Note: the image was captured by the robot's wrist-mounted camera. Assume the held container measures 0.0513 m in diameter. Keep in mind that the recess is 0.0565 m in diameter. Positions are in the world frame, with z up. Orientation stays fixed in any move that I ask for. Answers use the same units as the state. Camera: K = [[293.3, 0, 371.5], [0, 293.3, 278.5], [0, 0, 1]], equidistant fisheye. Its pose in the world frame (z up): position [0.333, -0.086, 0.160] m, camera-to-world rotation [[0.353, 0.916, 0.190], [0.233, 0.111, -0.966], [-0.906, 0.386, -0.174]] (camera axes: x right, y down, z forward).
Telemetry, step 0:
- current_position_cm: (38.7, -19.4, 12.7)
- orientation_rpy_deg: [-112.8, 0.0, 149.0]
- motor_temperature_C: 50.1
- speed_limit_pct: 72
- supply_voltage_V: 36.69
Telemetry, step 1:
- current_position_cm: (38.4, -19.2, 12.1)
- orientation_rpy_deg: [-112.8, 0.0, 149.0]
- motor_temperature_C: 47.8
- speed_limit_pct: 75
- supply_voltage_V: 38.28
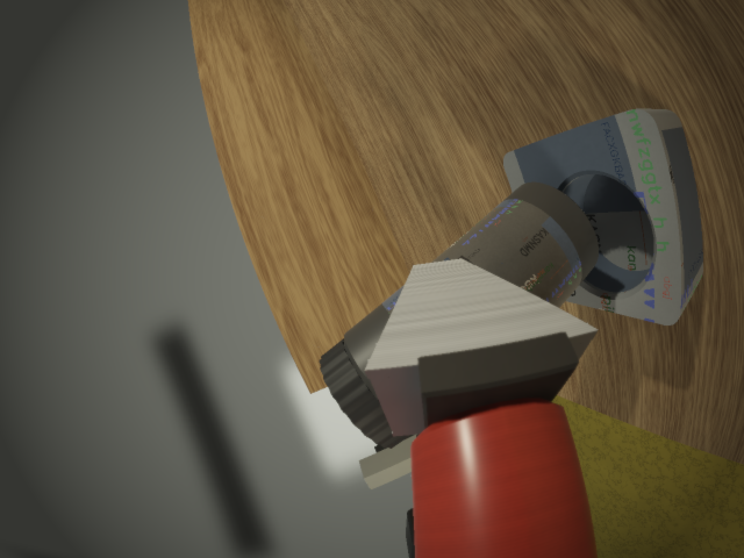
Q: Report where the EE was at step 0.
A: (38.7, -19.4, 12.7)
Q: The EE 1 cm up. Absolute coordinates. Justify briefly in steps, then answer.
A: Now at (38.4, -19.2, 12.1)
Move by (0.0, 0.0, 1.0)
x: 38.4 + 0.0 = 38.4
y: -19.2 + 0.0 = -19.2
z: 12.1 + 1.0 = 13.1
=> (38.4, -19.2, 13.1)
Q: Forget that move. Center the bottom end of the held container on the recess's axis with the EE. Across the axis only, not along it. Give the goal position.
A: (39.2, -17.4, 12.1)
